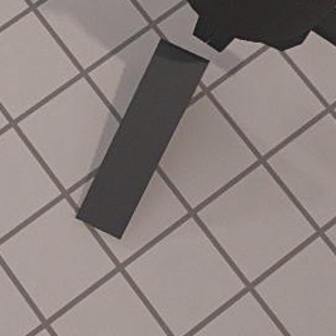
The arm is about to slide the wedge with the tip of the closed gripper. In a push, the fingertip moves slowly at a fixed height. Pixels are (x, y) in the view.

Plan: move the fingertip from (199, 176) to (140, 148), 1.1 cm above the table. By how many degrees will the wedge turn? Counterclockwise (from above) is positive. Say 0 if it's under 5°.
-26
